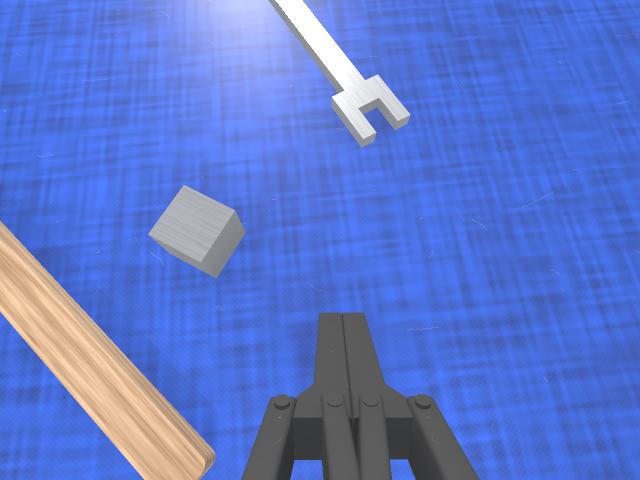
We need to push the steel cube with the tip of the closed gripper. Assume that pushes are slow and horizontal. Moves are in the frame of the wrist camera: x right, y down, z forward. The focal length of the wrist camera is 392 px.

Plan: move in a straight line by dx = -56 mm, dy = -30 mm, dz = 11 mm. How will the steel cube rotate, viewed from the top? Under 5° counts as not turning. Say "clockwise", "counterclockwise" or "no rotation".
clockwise

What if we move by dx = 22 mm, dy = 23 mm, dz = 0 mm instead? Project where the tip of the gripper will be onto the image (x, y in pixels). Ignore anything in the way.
[395, 383]

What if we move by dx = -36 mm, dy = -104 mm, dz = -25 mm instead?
[244, 52]

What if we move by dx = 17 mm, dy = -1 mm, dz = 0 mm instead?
[381, 327]
